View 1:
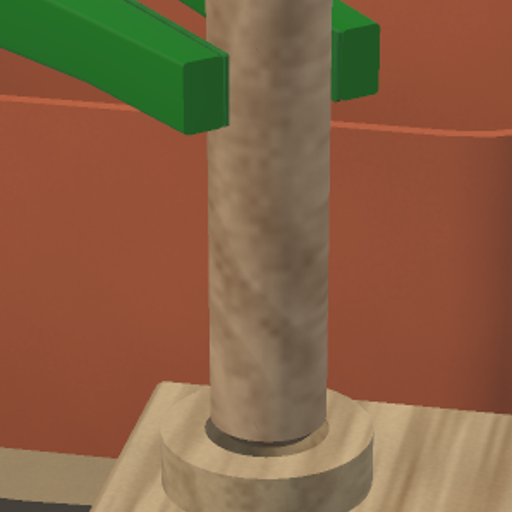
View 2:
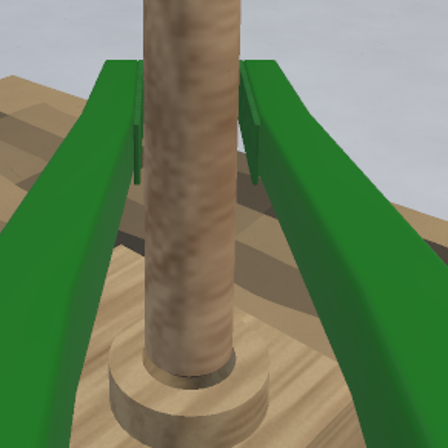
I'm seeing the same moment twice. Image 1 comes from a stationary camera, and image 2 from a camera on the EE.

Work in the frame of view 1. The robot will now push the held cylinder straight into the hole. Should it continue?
Yes. It's lined up and straight, so guide it straight in.

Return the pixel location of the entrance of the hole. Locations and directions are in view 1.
(267, 427)

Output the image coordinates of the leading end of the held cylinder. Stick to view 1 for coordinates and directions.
(268, 427)

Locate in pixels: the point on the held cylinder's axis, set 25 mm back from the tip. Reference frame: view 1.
(268, 265)

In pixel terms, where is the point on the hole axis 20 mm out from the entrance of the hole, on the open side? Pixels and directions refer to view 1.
(267, 299)

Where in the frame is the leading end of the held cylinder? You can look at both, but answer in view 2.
(188, 354)

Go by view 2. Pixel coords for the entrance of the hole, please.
(189, 356)

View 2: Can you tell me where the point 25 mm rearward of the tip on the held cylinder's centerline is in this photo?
(189, 237)

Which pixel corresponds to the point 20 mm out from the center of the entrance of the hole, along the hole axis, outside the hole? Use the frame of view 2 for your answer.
(189, 262)

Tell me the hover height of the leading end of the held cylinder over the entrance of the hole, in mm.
0 mm

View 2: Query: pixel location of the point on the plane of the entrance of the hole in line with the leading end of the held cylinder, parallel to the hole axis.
(188, 355)

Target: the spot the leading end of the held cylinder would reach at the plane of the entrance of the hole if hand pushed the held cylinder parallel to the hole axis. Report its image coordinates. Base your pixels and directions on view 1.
(268, 427)

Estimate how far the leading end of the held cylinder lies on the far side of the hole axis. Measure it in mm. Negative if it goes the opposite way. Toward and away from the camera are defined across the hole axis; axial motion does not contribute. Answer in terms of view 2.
0
